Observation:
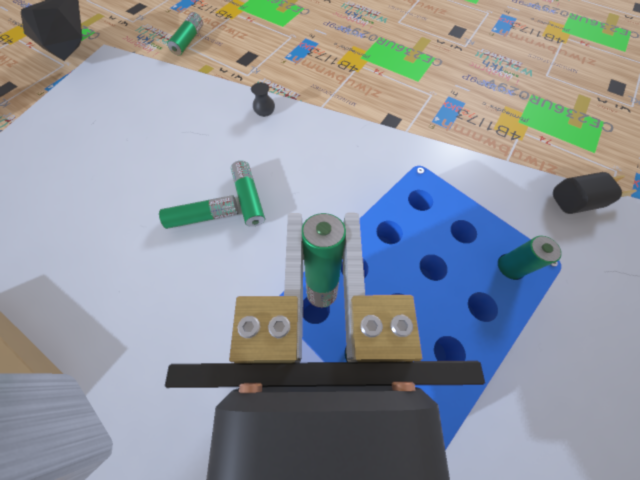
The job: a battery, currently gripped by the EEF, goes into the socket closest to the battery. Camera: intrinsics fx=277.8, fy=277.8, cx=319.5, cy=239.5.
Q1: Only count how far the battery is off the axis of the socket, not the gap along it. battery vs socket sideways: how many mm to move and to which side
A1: 3.3 mm, left
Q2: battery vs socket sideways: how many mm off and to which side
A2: 3.3 mm, right
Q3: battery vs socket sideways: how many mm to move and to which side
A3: 3.3 mm, left
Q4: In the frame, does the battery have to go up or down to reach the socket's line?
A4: It has to go down in the frame.
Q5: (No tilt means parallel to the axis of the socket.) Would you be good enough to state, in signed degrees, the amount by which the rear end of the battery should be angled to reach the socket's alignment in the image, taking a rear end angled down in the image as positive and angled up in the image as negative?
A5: +10°
